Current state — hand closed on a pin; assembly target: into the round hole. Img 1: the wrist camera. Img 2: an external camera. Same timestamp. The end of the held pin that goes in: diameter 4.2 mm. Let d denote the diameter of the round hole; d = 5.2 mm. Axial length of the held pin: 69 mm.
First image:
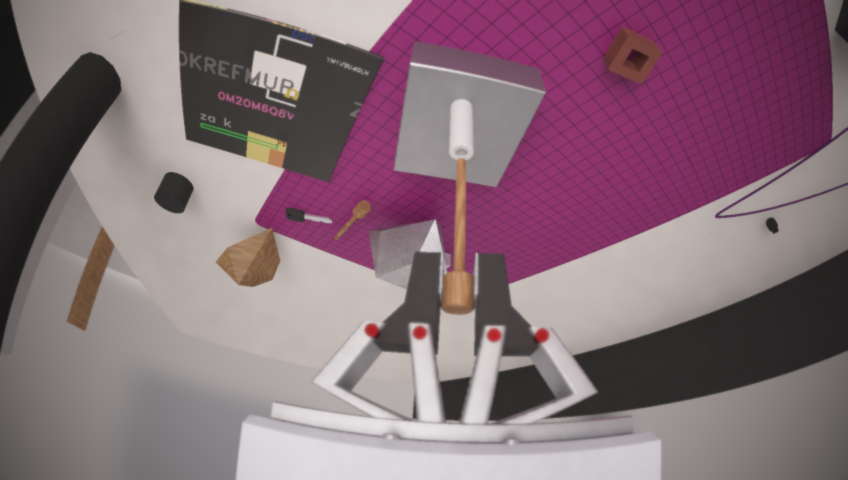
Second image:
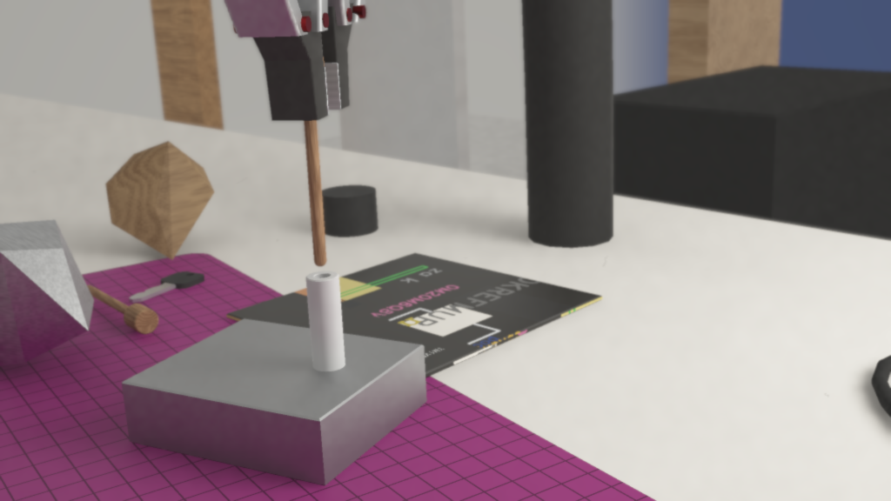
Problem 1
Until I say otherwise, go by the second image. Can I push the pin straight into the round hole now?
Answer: Yes. It's lined up and straight, so slide it straight in.
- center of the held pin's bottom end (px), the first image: x=461, y=158
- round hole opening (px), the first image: x=461, y=153
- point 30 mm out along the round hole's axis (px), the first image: x=460, y=208
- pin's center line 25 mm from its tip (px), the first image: x=460, y=204
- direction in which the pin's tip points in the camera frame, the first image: [0.07, -0.87, 0.49]
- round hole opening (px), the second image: x=322, y=275
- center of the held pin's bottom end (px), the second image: x=320, y=266
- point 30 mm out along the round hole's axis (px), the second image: x=315, y=187
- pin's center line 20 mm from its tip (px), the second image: x=316, y=207
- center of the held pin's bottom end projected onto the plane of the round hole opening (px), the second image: x=321, y=275
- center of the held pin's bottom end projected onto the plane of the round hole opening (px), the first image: x=461, y=153
